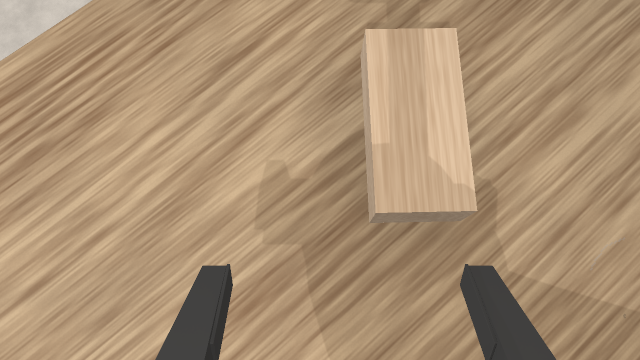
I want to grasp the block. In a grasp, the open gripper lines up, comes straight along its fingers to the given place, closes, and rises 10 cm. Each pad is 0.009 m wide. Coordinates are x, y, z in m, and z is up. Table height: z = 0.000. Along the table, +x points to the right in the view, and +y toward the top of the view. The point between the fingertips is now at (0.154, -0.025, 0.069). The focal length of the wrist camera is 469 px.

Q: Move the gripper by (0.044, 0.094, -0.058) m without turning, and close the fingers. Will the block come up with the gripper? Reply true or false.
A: true
